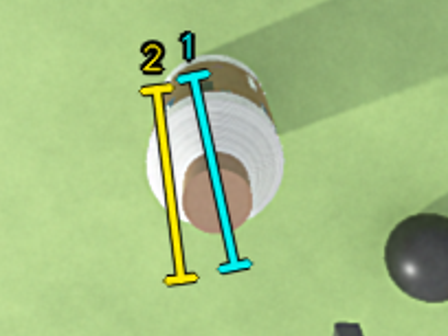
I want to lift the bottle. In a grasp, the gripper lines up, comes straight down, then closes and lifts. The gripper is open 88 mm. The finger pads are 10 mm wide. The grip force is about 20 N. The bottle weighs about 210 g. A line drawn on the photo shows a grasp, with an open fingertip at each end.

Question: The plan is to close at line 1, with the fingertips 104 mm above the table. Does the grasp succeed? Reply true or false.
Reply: true
